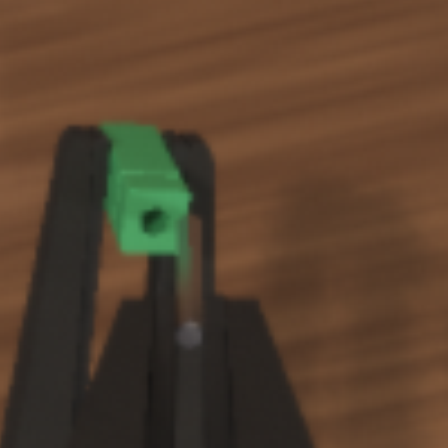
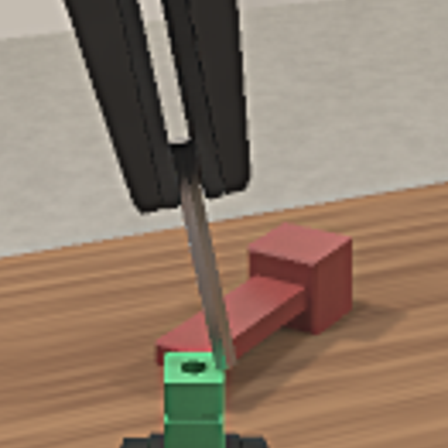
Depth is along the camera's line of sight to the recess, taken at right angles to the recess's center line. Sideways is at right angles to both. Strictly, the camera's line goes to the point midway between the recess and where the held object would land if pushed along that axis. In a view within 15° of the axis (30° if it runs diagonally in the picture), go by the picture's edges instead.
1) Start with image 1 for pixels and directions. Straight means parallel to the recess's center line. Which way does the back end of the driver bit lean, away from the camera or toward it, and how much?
Toward the camera, 6 degrees.
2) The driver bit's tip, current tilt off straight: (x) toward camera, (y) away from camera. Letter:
y
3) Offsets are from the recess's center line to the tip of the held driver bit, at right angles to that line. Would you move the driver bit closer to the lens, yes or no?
Yes
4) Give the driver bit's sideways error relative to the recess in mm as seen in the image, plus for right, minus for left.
+3.6 mm
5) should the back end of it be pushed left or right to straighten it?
right
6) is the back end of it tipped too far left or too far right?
left
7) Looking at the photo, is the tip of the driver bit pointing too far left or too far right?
It's pointing too far right.
